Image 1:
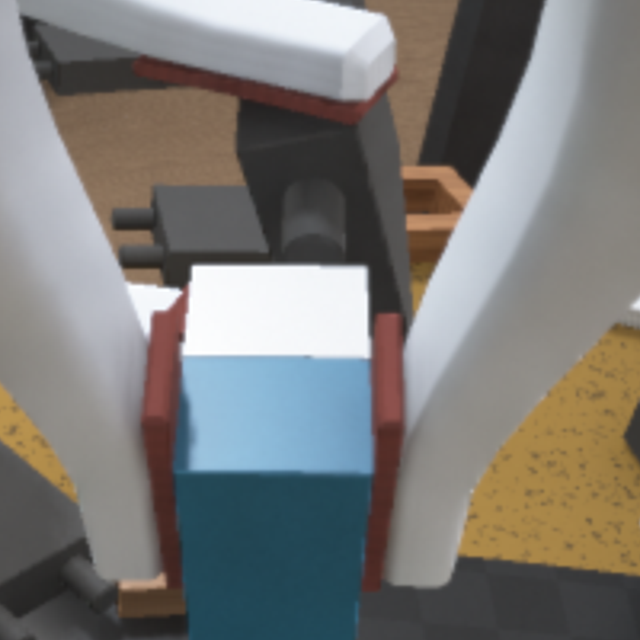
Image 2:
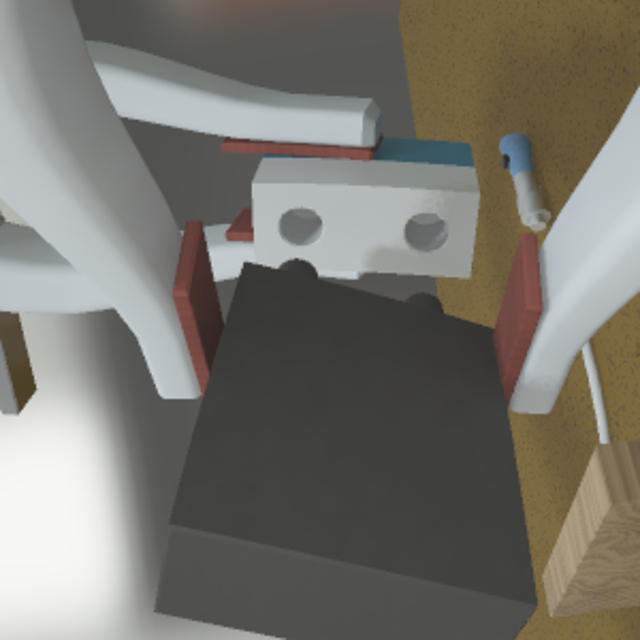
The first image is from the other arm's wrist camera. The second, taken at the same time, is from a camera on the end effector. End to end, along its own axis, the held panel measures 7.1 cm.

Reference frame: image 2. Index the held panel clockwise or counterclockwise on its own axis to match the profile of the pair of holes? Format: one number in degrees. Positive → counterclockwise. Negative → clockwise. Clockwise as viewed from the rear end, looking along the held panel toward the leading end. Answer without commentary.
15

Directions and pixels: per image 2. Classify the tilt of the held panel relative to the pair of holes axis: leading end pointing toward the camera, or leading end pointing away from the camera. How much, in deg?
0°

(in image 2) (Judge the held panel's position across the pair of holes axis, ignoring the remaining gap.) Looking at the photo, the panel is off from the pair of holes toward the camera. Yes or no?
No

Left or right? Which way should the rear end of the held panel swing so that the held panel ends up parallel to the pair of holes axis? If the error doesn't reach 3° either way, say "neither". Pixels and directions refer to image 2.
neither

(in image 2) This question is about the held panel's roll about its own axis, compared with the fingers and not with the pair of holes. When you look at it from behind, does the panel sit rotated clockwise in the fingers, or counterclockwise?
clockwise

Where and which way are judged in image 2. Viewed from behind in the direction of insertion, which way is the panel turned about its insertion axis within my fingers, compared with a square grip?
Clockwise
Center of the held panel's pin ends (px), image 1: (334, 332)
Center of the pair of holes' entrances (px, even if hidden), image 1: (278, 400)
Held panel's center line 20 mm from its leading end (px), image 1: (333, 233)
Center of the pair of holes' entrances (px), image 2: (363, 229)
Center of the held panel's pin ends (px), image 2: (360, 291)
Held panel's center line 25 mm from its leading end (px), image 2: (355, 372)
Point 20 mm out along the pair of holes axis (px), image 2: (358, 280)
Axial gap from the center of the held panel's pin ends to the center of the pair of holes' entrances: 11.9 mm
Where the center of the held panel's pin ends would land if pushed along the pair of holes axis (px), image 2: (363, 261)
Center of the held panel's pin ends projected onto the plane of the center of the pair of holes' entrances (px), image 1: (335, 402)
